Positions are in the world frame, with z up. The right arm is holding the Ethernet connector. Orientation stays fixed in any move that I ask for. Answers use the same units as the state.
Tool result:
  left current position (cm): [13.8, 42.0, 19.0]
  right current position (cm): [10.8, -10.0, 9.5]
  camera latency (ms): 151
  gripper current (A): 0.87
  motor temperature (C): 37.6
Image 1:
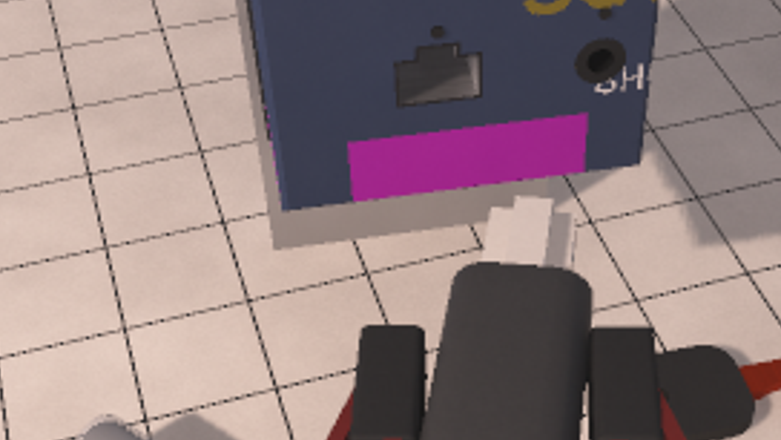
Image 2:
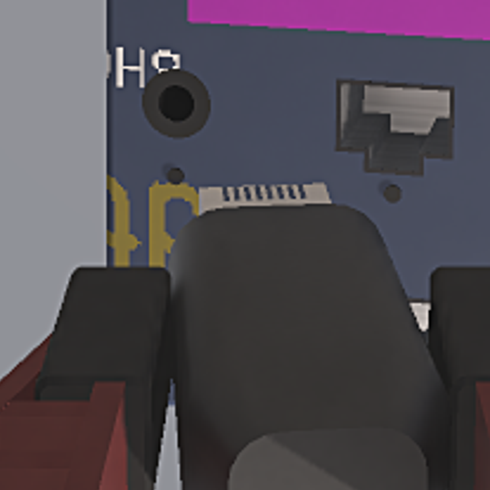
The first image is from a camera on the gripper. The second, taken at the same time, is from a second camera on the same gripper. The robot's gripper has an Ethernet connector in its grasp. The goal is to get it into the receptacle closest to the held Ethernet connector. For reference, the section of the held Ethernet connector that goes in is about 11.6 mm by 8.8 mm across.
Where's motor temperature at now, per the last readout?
37.6 C
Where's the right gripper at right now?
[10.8, -10.0, 9.5]
